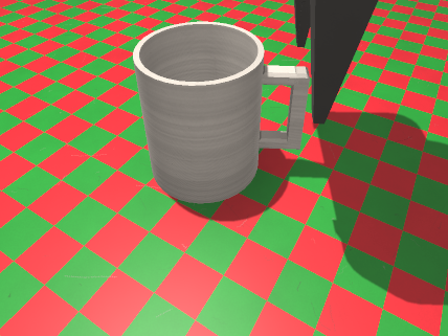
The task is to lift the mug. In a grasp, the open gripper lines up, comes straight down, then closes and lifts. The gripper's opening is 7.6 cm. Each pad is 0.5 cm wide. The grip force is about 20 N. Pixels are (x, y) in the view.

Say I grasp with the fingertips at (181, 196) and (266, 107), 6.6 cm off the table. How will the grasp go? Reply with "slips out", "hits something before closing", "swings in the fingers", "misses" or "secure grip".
misses
